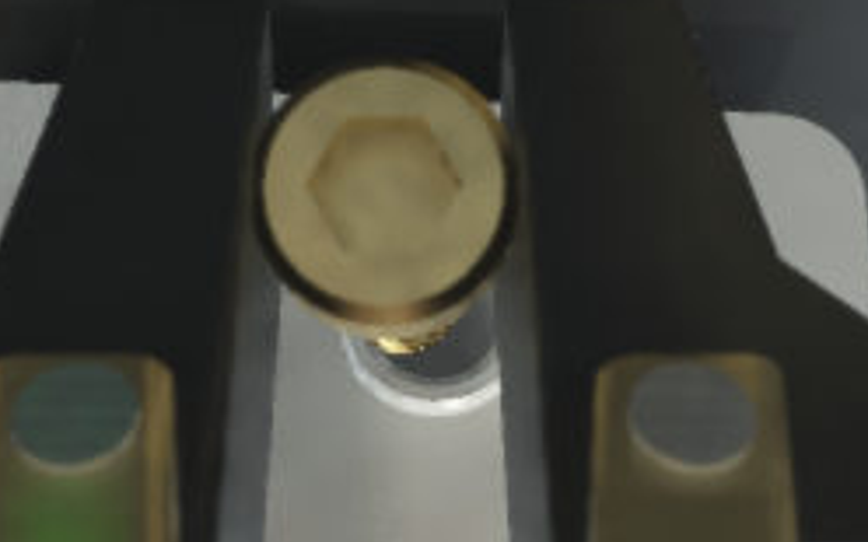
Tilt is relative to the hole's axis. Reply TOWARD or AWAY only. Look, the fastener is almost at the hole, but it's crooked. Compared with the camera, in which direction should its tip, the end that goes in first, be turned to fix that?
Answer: TOWARD

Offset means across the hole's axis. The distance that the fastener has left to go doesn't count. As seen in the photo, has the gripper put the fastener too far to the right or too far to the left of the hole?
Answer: It has put it too far to the left.

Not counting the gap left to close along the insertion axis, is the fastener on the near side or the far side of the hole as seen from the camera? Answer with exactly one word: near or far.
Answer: near

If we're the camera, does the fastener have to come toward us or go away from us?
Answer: away from us

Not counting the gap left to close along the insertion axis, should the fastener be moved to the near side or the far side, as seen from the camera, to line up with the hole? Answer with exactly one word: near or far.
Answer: far
